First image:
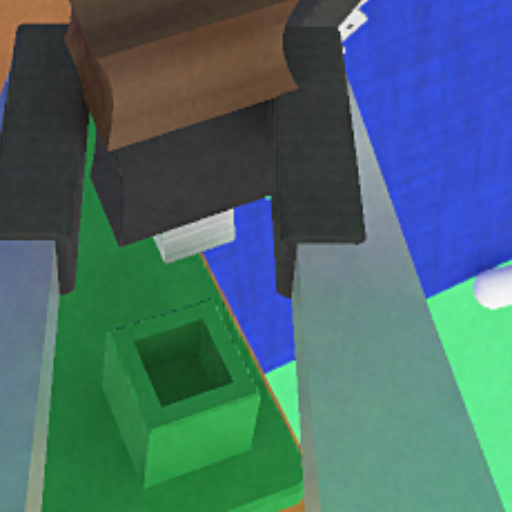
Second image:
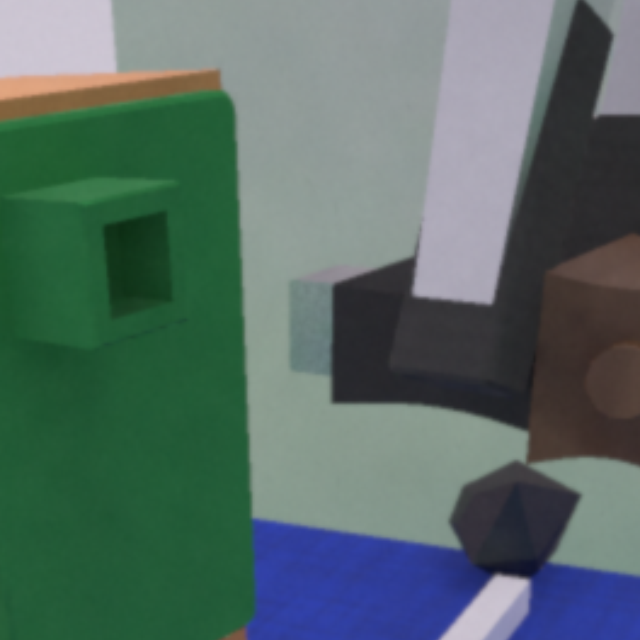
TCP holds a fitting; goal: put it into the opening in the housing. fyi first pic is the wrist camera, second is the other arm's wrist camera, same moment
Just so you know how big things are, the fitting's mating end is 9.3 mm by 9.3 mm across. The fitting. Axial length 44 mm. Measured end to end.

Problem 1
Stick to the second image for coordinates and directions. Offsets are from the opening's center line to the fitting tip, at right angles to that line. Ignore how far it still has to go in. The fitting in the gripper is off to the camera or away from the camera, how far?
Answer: Away from the camera, 1.0 mm.

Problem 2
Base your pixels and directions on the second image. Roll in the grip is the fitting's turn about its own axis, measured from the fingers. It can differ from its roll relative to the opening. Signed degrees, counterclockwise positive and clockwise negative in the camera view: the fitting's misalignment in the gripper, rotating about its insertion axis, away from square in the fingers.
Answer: 22°

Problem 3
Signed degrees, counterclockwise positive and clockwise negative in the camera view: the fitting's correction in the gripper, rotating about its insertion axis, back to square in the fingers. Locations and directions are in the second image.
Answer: -22°

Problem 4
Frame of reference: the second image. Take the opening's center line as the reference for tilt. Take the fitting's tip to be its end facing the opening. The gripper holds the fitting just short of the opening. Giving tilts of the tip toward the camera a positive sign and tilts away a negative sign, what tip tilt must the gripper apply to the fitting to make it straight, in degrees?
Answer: -7°

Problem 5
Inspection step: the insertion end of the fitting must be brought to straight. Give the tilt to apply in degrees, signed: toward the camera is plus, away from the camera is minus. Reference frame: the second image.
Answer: -7°

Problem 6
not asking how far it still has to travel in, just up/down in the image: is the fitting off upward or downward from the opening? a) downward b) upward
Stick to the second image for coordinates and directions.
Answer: a

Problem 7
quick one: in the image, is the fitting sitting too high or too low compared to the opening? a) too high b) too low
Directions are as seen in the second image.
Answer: b
